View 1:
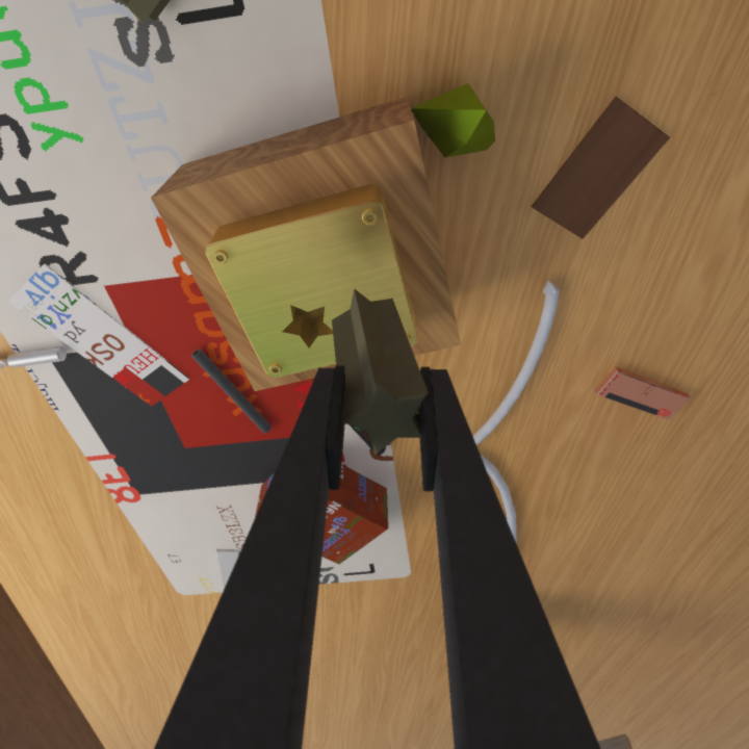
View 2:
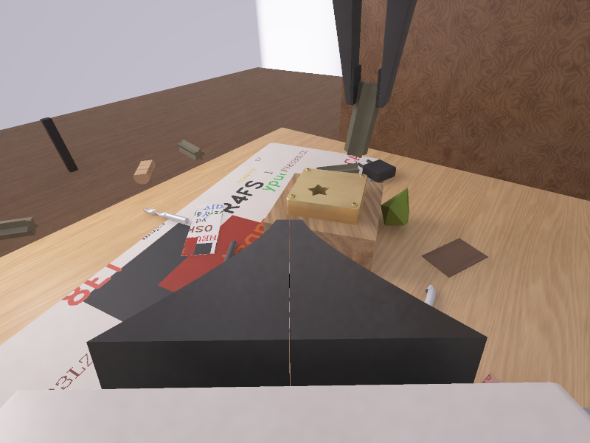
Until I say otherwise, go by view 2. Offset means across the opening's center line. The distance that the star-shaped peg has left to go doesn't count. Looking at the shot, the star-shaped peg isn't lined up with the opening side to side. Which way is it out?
Right
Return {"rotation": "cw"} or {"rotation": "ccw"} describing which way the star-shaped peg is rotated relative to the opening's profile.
{"rotation": "cw"}
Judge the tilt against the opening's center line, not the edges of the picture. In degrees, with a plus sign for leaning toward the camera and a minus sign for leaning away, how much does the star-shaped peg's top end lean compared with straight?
-5°
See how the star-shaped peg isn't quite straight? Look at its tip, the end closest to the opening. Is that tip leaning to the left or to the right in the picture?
Left
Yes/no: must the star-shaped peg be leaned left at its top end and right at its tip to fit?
yes
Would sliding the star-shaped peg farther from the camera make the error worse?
Yes
